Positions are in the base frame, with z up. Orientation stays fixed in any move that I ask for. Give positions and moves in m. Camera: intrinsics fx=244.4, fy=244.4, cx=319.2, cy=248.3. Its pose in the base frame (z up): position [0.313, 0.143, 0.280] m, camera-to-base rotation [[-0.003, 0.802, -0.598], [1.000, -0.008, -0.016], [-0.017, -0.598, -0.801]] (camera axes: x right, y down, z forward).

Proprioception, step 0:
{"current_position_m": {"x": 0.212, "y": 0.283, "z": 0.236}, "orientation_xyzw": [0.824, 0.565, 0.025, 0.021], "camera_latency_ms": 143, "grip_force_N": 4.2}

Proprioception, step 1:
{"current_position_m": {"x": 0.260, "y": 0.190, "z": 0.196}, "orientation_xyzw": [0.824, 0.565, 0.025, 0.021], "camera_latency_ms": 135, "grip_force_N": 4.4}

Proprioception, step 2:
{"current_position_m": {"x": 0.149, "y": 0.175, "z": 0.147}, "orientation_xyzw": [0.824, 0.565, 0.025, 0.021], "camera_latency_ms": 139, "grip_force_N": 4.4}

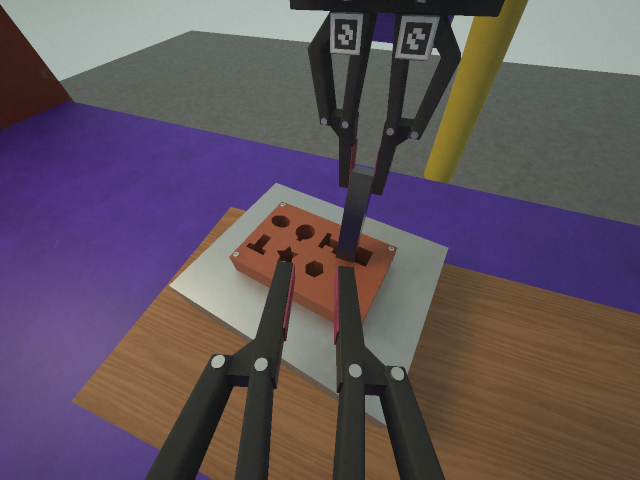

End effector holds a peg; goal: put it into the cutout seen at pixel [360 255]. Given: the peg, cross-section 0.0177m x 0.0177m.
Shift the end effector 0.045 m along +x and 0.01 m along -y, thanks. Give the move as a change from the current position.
{"x": 0.045, "y": -0.010, "z": 0.000}
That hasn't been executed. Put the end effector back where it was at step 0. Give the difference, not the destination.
{"x": 0.063, "y": 0.108, "z": 0.089}
